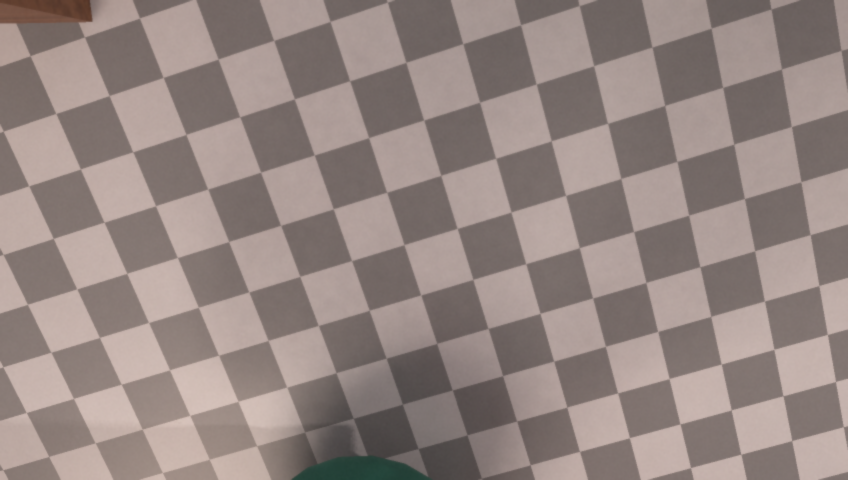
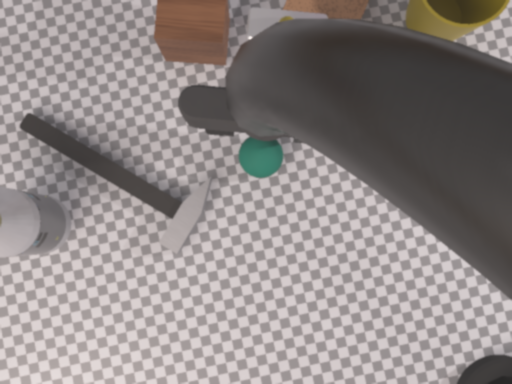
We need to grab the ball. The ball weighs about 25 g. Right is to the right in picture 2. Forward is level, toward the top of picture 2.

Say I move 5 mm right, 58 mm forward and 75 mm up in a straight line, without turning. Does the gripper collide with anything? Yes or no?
No
